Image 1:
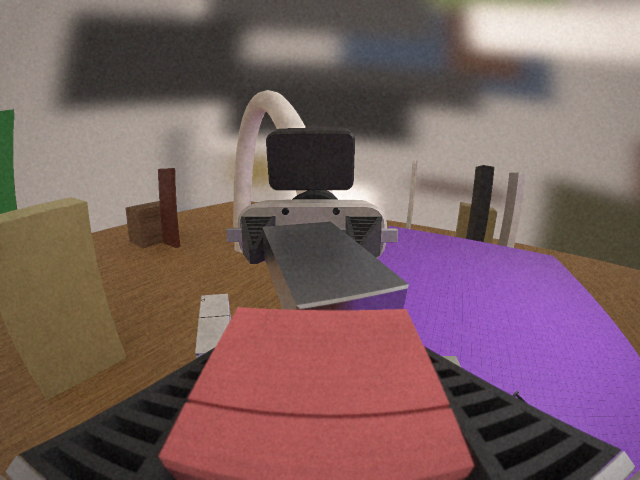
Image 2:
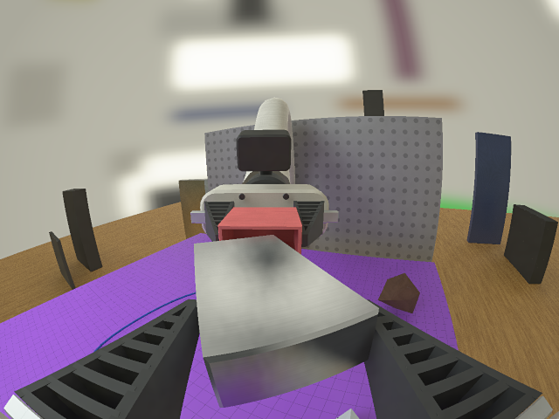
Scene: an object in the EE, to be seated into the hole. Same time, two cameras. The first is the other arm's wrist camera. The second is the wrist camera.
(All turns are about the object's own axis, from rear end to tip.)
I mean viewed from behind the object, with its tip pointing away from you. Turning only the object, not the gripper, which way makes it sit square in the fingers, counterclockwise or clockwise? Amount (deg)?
Clockwise, 2 degrees
